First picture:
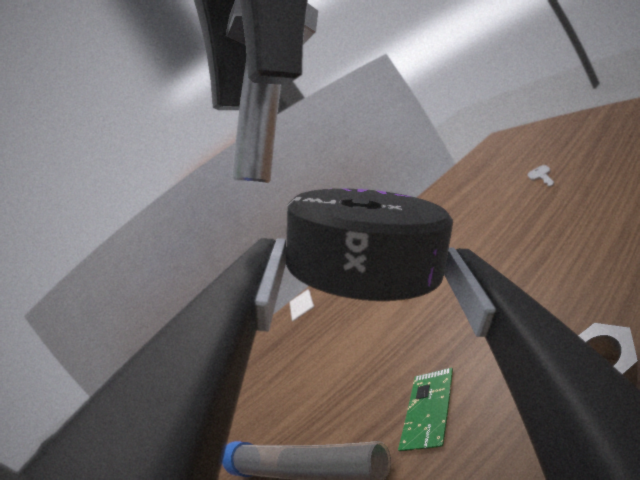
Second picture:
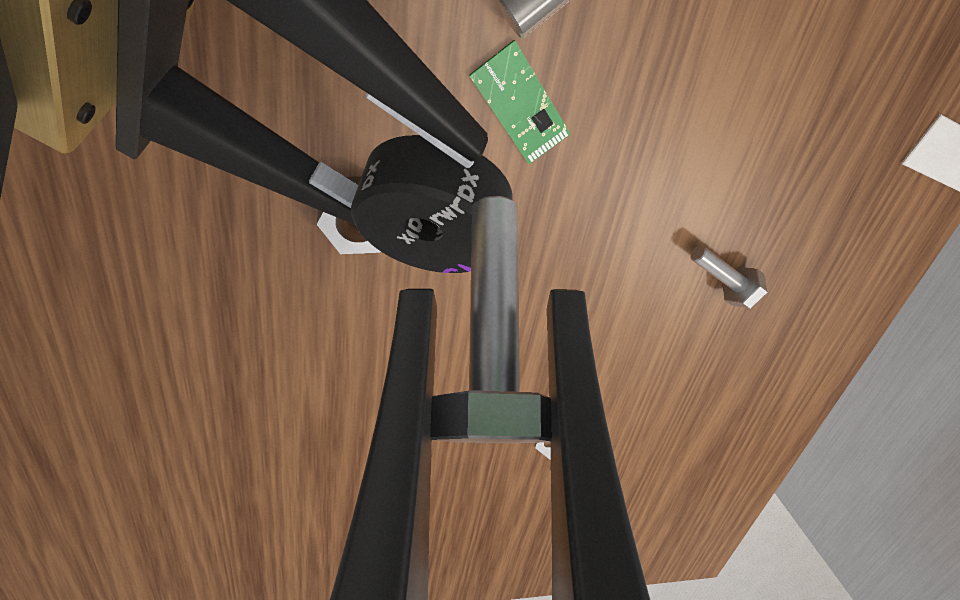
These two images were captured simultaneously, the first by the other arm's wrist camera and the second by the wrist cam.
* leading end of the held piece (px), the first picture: x=250, y=182
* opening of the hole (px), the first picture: x=361, y=203
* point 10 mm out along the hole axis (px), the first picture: x=364, y=162
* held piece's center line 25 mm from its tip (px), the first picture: x=261, y=89
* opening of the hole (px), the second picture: x=422, y=229
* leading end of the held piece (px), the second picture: x=495, y=205
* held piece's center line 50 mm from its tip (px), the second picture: x=493, y=439
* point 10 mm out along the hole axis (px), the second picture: x=413, y=263
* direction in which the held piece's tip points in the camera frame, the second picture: [0.01, -0.96, 0.28]
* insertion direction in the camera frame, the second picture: [0.20, -0.89, 0.42]
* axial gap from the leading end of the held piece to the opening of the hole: 3 mm
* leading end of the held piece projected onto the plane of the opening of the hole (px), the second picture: x=497, y=194
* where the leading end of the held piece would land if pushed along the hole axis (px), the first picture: x=250, y=193
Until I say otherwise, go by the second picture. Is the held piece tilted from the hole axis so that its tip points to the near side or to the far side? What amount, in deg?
near side, 7°
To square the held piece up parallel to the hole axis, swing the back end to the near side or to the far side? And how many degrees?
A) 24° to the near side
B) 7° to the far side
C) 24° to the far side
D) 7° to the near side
D
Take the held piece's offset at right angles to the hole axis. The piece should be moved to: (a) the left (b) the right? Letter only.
a
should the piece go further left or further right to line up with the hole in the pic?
further left
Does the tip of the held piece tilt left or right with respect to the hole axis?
left
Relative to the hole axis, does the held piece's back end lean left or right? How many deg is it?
right, 12°
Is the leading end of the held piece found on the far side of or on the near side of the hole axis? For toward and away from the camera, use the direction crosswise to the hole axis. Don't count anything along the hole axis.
near side
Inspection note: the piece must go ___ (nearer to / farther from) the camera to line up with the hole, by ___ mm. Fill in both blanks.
Farther from, 24 mm
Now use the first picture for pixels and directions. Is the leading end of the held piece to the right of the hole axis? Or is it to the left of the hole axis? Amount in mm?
left, 28 mm
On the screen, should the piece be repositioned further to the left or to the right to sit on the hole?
It should be repositioned further to the right.
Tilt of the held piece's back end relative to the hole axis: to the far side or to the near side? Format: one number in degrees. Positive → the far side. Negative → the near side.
14
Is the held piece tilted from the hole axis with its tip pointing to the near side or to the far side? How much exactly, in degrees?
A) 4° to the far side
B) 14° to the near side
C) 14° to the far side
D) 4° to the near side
B
